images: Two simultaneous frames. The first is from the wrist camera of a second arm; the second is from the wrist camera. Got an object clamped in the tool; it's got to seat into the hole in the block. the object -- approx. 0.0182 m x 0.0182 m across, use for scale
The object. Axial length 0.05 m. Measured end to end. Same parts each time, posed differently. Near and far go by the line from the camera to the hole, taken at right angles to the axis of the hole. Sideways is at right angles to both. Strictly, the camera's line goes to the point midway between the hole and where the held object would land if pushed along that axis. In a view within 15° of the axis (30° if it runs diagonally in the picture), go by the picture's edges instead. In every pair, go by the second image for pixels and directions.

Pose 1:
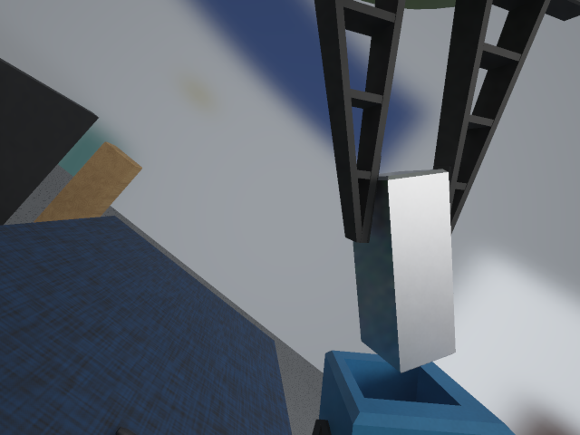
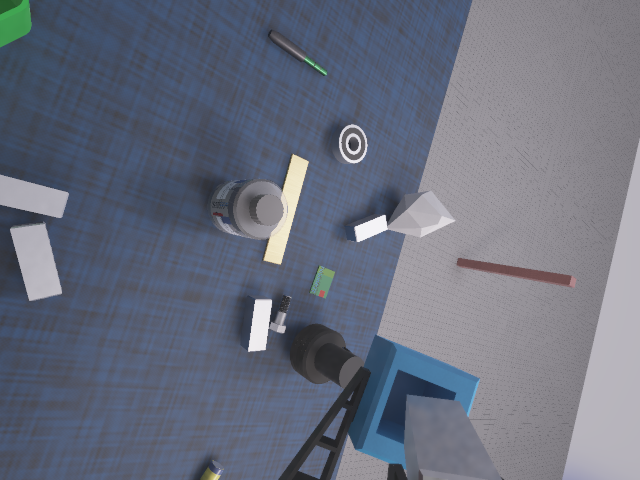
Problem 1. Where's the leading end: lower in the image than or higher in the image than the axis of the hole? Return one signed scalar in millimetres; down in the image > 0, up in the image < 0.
1
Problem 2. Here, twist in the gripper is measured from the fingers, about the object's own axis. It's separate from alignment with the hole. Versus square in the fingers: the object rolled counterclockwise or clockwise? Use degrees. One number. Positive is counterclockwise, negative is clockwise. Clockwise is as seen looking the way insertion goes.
1
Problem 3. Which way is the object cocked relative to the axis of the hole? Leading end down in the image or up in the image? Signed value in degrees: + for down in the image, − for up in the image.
-4
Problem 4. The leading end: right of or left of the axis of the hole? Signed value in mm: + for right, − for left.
2
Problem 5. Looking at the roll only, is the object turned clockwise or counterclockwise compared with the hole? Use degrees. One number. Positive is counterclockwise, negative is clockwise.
18
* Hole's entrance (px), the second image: (416, 412)
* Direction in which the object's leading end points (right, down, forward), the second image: [0.17, 0.06, 0.98]
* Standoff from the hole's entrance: 9 mm

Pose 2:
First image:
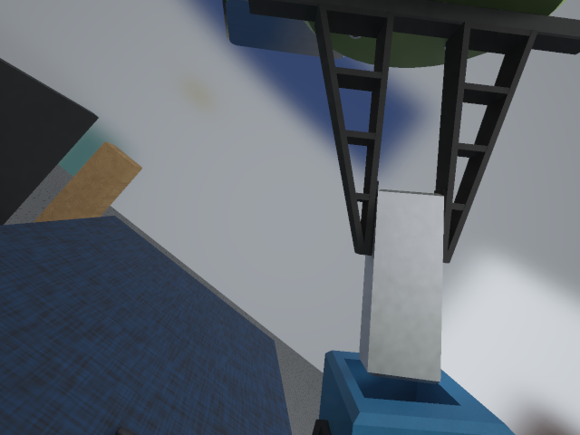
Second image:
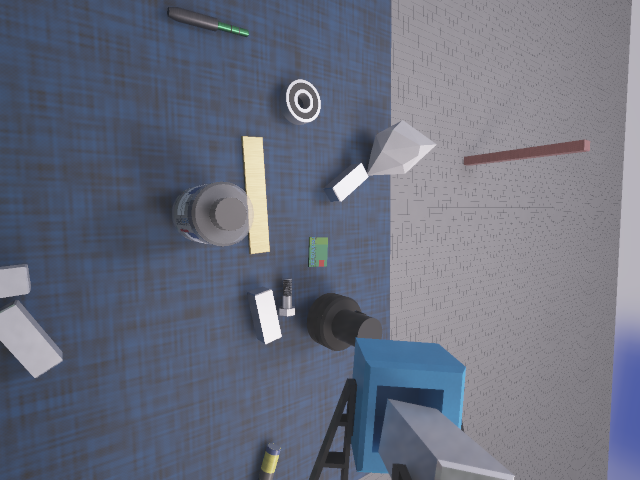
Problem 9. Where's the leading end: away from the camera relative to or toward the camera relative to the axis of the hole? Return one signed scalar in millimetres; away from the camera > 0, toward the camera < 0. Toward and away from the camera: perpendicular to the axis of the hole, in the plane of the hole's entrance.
1
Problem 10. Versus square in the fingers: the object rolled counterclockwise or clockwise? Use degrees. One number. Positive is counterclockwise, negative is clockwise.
-8
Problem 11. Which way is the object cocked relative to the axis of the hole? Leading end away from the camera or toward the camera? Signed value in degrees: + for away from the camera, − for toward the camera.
7
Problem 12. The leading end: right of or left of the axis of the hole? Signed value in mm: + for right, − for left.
-2
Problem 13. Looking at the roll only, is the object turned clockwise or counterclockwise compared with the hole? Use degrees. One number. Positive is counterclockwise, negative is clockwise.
-8
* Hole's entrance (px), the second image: (407, 421)
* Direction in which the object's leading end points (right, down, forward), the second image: [-0.05, 0.14, 0.99]
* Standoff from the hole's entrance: 3 mm

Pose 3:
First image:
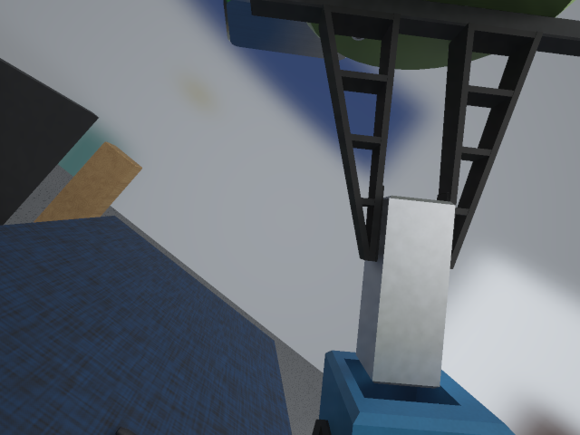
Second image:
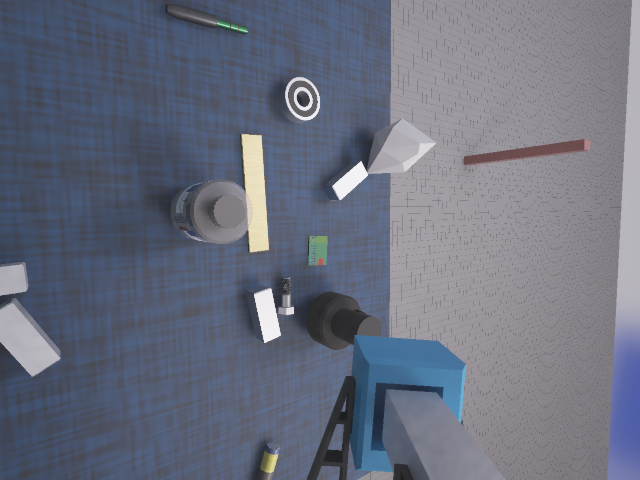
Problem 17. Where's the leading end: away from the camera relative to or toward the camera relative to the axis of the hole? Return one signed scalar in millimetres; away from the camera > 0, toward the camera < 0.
-2
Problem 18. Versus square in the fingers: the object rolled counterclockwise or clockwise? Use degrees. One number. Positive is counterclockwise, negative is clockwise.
0
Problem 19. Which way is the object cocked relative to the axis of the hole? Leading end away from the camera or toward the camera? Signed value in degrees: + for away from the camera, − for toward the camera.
0
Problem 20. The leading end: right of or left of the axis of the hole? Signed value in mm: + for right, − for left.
1
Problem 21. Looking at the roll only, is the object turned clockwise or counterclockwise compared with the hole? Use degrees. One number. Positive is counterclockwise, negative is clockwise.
0
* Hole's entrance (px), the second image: (407, 418)
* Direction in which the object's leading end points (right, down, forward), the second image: [-0.03, -0.02, 1.00]
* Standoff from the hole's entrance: 1 mm
